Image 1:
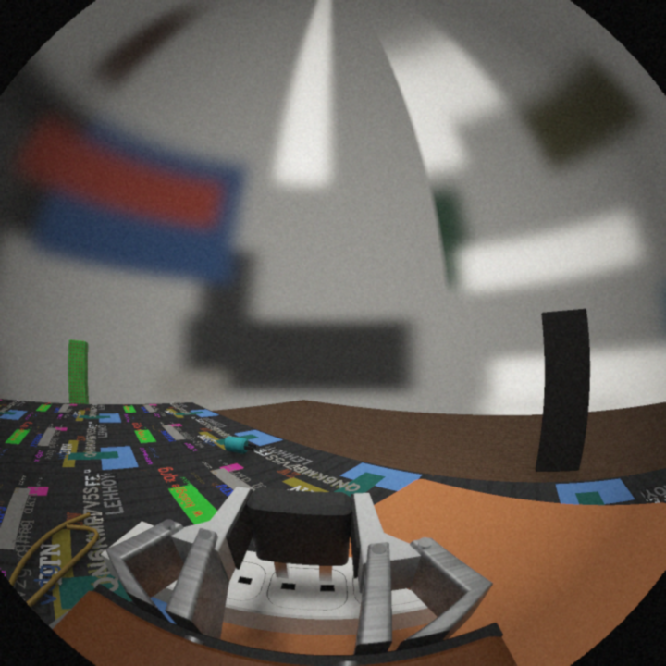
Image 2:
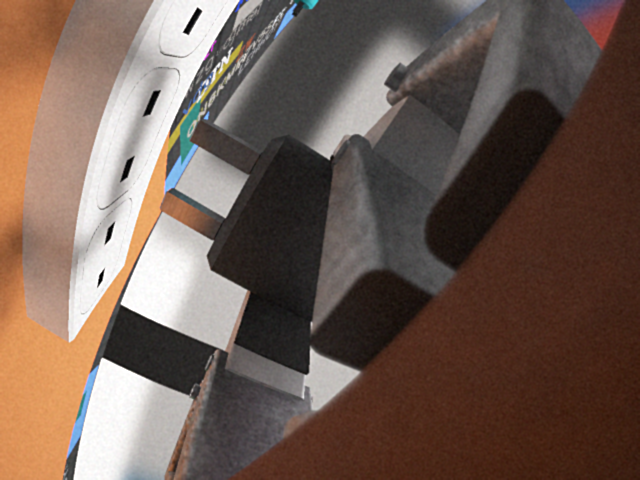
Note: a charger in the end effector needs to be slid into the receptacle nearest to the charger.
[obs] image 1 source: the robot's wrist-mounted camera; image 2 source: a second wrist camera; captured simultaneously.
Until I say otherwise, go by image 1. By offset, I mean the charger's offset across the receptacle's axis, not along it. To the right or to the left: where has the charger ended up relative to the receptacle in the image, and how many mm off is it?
To the left, 1.4 mm
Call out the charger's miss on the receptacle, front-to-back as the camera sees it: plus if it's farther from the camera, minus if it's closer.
-6.0 mm
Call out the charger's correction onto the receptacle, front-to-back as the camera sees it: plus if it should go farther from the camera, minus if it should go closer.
+6.0 mm
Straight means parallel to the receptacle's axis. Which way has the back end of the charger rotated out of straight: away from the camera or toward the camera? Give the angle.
Toward the camera, 5.1°
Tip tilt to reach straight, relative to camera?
5.1° toward the camera.
